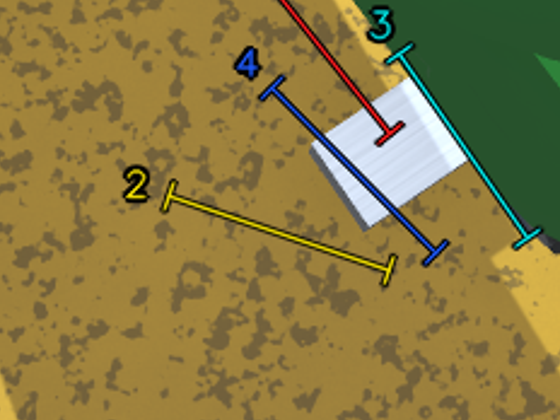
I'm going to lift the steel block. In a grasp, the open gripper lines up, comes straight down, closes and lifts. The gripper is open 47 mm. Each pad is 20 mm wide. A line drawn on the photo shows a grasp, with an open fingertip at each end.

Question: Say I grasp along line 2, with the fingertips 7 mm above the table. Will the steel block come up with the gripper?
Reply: No
